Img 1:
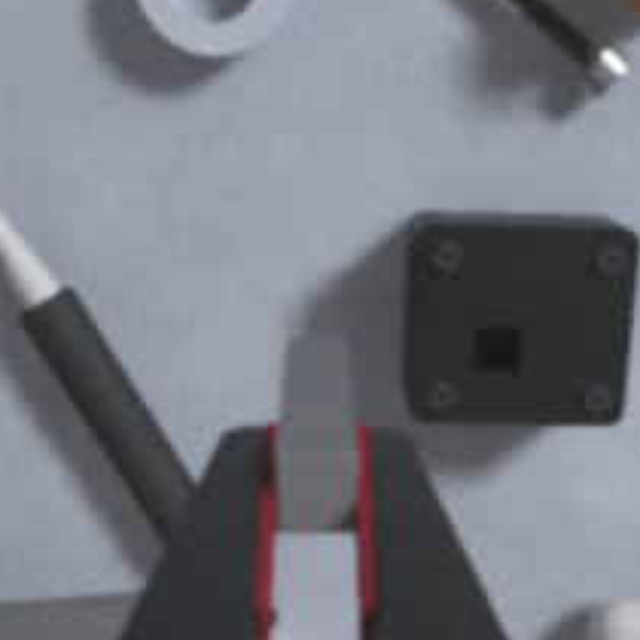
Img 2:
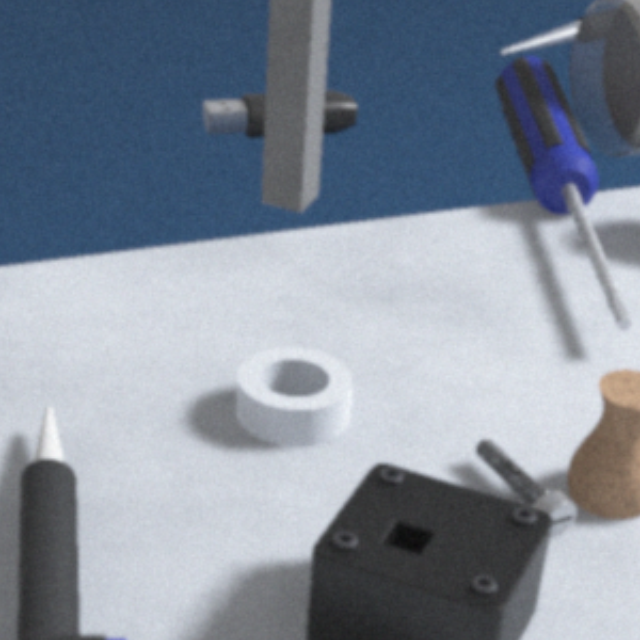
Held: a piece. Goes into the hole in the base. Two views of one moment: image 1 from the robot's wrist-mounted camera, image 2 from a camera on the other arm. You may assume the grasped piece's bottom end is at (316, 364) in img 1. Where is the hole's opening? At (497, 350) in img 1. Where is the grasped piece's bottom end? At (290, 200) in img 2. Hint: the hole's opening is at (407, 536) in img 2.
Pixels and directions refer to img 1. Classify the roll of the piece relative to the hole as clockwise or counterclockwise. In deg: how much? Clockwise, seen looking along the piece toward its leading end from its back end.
Counterclockwise, 1°
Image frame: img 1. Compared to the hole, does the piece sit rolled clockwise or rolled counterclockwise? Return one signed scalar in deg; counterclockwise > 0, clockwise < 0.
1
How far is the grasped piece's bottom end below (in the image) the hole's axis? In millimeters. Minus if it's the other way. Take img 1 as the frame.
-9.4
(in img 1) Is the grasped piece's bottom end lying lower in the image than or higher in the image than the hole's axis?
Higher
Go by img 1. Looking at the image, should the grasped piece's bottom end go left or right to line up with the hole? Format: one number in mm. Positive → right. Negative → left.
32.1
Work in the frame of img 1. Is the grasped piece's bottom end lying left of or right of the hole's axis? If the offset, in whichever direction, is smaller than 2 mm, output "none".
Left
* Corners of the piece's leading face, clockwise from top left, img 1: (288, 335), (345, 336), (344, 392), (288, 392)
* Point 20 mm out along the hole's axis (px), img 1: (512, 373)
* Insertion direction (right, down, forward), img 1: [-0.03, -0.37, 0.93]
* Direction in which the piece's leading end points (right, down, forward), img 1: [-0.03, -0.37, 0.93]
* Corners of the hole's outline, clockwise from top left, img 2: (396, 519), (433, 531), (419, 553), (381, 541)
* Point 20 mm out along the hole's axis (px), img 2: (418, 452)
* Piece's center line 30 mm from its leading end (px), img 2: (298, 35)
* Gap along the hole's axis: 58.9 mm
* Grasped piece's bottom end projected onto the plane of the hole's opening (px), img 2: (275, 467)
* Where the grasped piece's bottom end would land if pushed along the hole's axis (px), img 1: (316, 297)
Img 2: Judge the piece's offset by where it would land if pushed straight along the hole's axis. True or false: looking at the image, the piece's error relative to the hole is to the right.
False
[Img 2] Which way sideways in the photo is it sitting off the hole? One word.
left
